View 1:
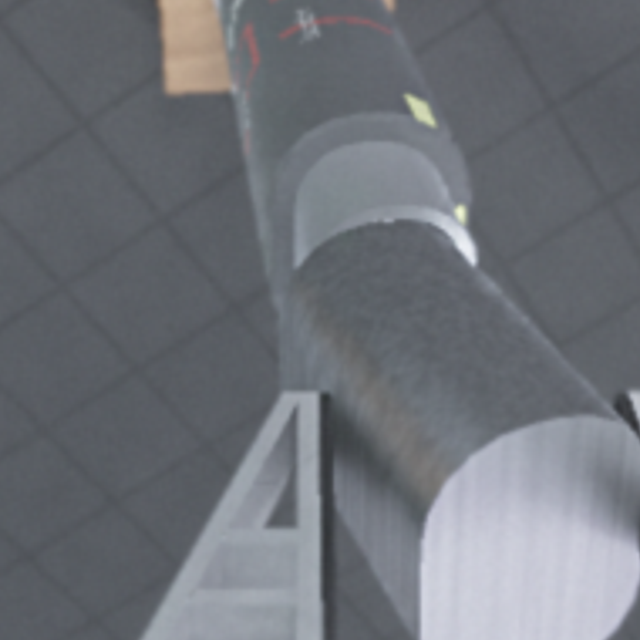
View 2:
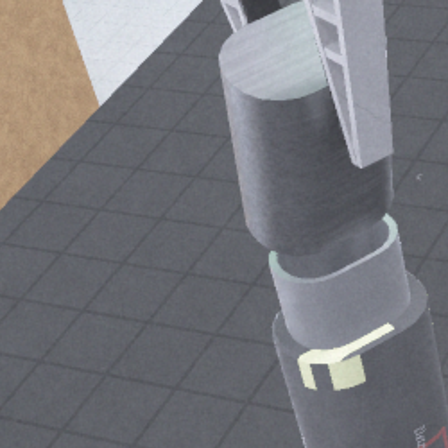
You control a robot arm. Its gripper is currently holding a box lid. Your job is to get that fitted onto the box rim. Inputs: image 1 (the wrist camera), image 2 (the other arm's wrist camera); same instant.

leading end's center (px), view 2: (319, 206)
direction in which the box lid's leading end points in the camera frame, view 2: [0.01, 0.57, 0.82]
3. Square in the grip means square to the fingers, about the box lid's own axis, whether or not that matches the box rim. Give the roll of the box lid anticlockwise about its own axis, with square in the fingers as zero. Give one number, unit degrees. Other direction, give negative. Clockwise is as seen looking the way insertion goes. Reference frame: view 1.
1.8
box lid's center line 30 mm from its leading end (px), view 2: (304, 61)
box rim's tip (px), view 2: (333, 243)
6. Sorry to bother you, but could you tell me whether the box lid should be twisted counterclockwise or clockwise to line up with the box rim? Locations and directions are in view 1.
Clockwise
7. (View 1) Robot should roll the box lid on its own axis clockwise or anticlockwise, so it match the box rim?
clockwise
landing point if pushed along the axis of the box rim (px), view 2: (326, 235)
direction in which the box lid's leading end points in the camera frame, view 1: [-0.33, -0.50, 0.80]
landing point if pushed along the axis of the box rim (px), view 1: (363, 309)
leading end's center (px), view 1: (373, 342)
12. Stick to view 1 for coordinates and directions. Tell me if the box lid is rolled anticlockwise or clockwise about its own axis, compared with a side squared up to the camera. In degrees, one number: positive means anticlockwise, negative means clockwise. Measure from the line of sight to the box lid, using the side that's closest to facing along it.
-30.4
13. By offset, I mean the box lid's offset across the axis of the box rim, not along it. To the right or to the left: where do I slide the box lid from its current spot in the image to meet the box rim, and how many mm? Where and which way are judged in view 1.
To the right, 2.5 mm
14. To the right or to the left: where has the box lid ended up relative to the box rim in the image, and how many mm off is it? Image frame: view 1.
To the left, 2.5 mm
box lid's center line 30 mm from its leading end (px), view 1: (519, 538)
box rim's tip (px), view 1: (392, 310)
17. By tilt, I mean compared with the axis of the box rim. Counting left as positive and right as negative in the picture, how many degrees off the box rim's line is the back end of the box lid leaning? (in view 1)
-12.3°
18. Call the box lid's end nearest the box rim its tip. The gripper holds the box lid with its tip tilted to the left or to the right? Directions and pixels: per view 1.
The tip is tilted to the left.
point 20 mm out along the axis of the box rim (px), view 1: (431, 431)
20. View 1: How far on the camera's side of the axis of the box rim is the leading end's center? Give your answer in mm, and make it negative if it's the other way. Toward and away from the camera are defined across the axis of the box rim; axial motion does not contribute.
1.1
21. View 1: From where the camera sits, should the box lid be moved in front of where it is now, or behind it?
behind
